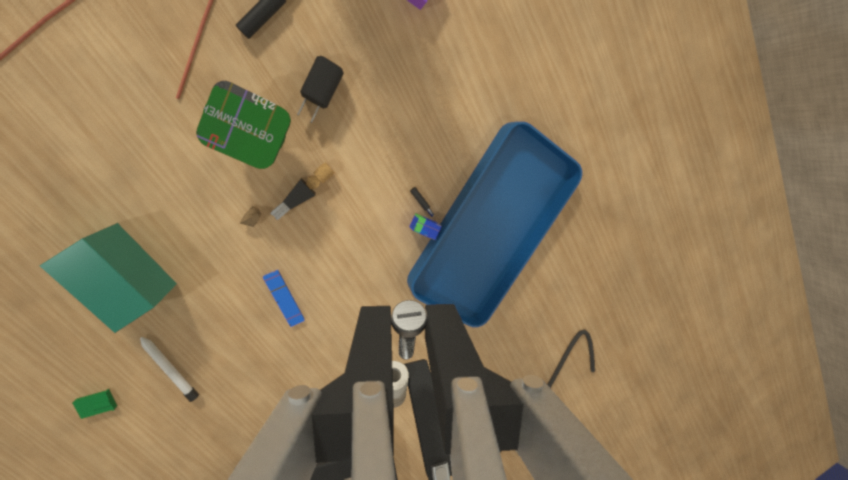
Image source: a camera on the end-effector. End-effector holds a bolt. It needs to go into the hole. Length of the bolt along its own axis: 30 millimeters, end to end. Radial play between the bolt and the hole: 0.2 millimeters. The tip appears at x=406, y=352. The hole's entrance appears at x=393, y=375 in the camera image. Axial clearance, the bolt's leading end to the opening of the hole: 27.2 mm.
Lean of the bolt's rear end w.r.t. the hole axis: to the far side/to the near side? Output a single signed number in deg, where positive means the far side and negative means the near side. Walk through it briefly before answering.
Tip at x=406, y=352
20 mm back along its center line: x=408, y=328
If it were straight, that would be at x=408, y=328
The difference has a component of 0.0 px to the near side
At about 2.79 px/mm, that's 0.0 / 2.79 = 0.0 mm
Its rear end leans asin(0.0 / 20) = 0° that way
So: 0
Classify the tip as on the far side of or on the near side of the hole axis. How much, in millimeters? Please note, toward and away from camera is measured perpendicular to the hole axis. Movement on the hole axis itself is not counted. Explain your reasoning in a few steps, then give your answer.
Tip at x=406, y=352, hole at x=393, y=375
Gap along the axis ≈ 27.2 mm
Pushed straight in, it lands at x=403, y=376
Its miss has a component of 1.5 px to the near side
Scale that way ≈ 2.35 px/mm
Offset = 1.5 / 2.35 = 0.6 mm
So: near side, 0.6 mm
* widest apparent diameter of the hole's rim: 15 px
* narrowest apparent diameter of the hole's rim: 15 px
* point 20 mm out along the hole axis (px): x=394, y=357
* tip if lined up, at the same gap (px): x=394, y=350
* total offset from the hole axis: 4.4 mm
